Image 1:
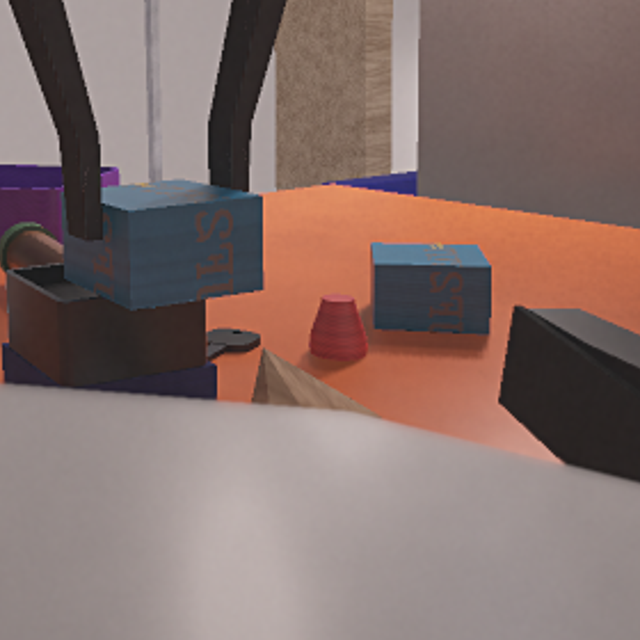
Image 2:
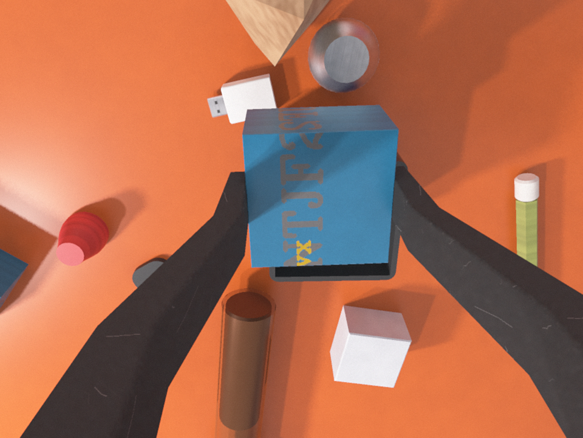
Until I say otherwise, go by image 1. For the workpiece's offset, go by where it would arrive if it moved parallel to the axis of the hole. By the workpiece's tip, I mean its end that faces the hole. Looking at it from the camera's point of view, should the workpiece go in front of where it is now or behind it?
behind

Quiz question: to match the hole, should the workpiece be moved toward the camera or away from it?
Away from it

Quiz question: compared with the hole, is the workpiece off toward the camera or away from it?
Toward it

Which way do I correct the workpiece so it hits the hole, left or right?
left
